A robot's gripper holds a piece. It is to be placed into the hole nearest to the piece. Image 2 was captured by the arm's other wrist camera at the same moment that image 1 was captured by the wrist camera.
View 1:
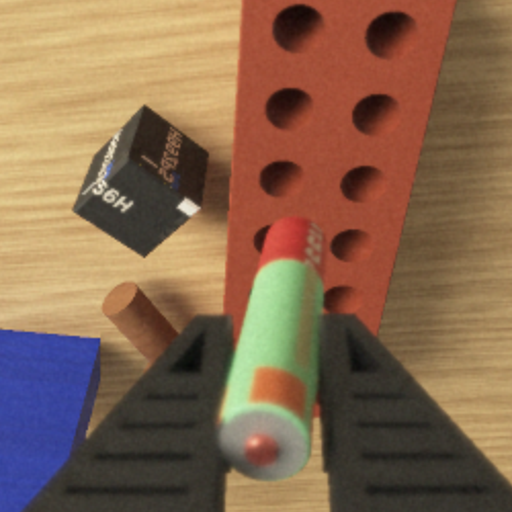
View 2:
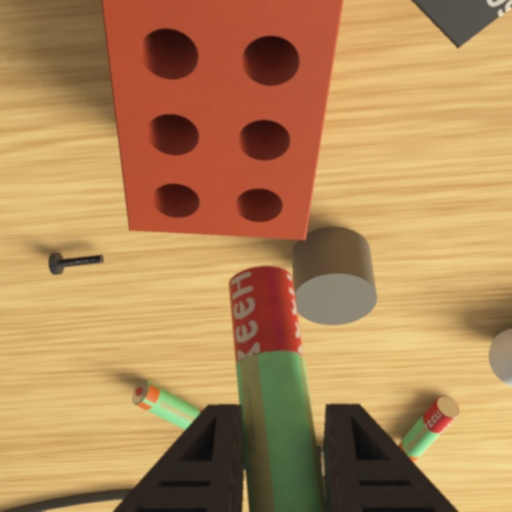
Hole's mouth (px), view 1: (290, 109)
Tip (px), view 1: (296, 243)
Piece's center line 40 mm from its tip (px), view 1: (267, 418)
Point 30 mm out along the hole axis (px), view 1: (294, 194)
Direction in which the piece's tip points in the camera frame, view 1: [0.13, -0.29, 0.95]
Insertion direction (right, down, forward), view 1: [0.01, -0.51, 0.86]
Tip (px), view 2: (260, 279)
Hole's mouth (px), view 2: (264, 140)
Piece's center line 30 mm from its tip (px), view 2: (283, 473)
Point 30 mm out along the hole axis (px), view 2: (262, 245)
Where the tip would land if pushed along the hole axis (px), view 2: (263, 130)
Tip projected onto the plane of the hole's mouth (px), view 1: (290, 119)

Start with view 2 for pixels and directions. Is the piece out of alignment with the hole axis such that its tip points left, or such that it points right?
Left

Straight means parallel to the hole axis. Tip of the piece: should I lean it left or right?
Right.

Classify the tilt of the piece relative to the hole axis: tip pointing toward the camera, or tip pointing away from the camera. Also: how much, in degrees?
Toward, 13.0°

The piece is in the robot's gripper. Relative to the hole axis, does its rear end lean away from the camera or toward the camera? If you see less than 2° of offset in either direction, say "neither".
Away

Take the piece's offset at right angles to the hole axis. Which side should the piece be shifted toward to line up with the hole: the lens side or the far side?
the far side

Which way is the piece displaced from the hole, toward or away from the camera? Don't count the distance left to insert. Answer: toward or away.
toward

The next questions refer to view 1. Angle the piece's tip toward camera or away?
toward

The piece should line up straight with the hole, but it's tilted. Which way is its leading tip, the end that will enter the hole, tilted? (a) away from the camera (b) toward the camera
a
